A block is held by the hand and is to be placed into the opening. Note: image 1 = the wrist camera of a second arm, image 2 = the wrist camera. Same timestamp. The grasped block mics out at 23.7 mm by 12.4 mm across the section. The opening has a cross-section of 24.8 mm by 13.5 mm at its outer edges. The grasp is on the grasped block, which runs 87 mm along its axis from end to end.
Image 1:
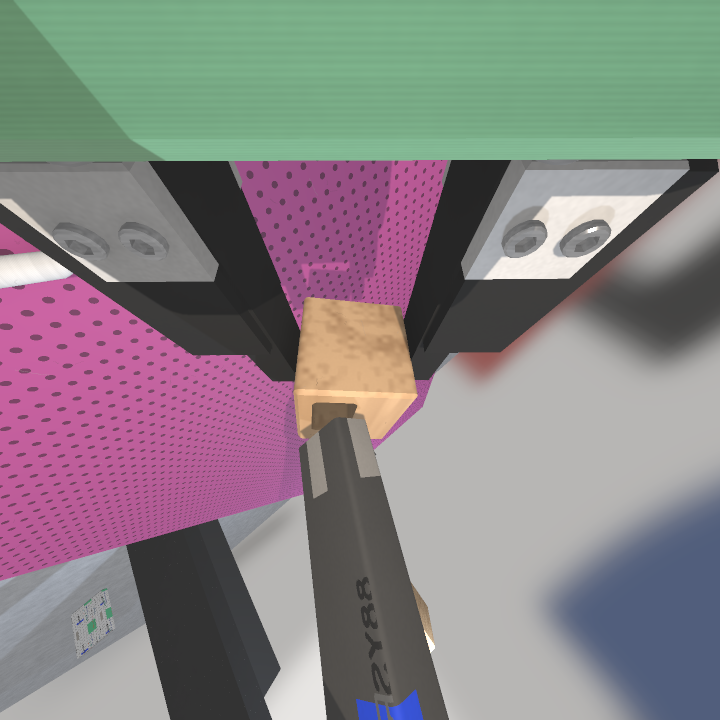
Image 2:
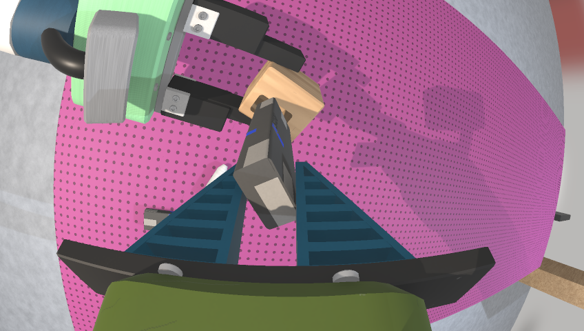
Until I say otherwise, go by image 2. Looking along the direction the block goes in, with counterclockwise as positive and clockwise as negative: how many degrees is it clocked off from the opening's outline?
-29°

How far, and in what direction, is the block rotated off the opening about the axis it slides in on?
29 degrees clockwise

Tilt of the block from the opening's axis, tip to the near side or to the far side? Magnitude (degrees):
Far side, 12°

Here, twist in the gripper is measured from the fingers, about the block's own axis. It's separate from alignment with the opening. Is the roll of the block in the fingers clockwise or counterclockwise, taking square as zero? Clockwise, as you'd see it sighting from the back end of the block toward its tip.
Counterclockwise

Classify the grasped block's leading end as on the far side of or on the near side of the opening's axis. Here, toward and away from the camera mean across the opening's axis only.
Far side

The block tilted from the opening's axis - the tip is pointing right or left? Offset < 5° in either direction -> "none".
none
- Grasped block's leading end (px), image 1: [331, 435]
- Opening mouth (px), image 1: [332, 418]
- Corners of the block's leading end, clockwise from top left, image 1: [297, 449], [335, 416], [367, 419], [327, 449]
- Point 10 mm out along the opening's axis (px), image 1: [331, 449]
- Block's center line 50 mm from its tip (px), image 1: [372, 659]
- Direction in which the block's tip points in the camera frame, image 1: [-0.24, -0.78, 0.58]
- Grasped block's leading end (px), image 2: [273, 117]
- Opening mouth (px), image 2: [271, 112]
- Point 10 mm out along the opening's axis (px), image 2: [270, 119]
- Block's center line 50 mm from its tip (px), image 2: [271, 149]
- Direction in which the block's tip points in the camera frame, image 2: [-0.05, -0.44, 0.90]
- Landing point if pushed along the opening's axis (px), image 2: [273, 114]
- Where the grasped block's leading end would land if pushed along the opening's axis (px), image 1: [331, 420]
